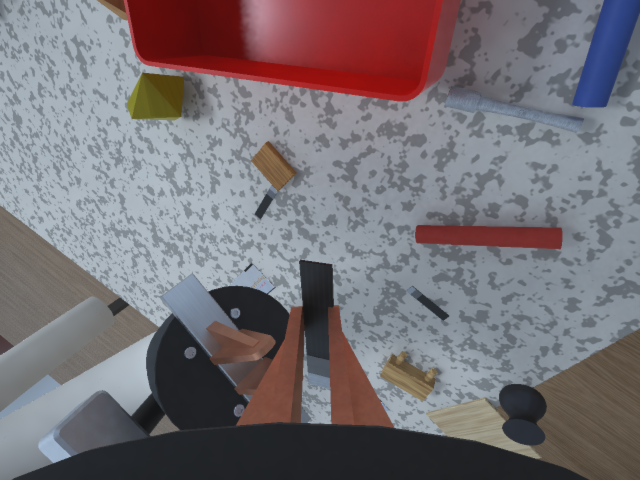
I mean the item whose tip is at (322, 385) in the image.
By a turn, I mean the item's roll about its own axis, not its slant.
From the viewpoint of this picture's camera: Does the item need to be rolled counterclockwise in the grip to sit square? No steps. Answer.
Yes
